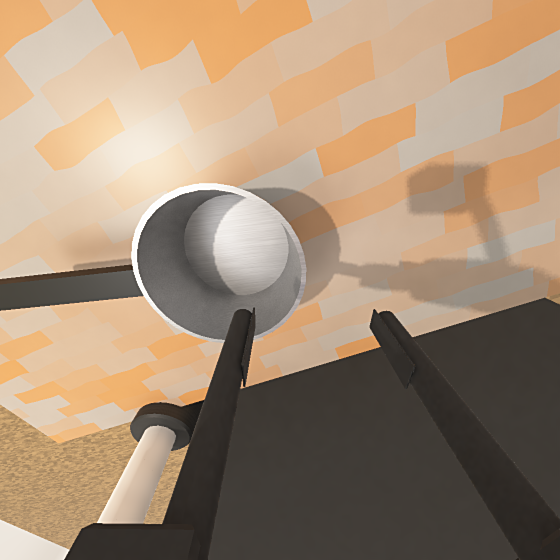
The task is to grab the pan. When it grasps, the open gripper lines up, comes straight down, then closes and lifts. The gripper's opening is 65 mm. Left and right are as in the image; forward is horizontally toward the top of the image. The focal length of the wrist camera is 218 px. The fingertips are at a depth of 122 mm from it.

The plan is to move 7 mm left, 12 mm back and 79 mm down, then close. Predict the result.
It swings in the fingers, since they grip too far from its center of mass.

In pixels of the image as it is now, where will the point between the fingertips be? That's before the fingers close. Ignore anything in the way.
[293, 277]
